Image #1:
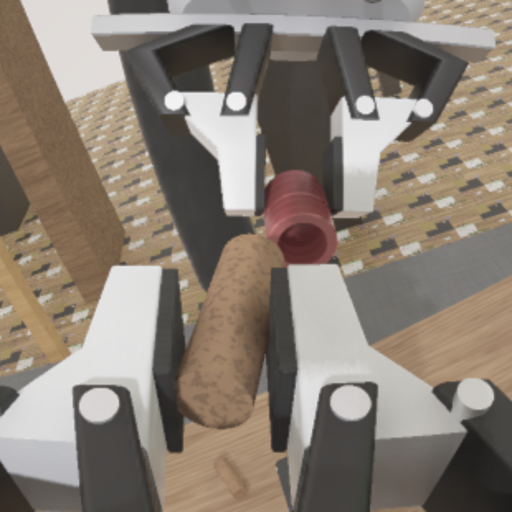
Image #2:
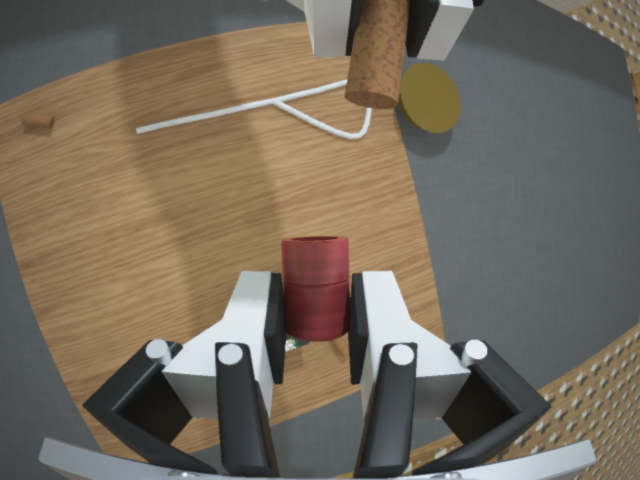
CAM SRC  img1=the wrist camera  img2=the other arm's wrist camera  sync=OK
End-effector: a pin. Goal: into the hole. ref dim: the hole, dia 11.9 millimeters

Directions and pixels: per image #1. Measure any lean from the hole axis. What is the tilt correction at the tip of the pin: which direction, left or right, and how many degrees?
Left, 11°
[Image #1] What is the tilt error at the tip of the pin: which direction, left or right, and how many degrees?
Right, 11°
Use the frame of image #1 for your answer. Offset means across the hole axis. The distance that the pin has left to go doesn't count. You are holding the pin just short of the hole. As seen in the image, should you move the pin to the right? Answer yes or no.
Yes
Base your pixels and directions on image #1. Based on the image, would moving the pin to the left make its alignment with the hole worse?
Yes
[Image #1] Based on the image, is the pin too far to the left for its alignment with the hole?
Yes
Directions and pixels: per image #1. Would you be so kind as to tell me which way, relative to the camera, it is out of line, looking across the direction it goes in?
Toward the camera
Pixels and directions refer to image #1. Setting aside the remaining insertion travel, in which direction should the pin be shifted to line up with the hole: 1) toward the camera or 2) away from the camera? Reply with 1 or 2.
2
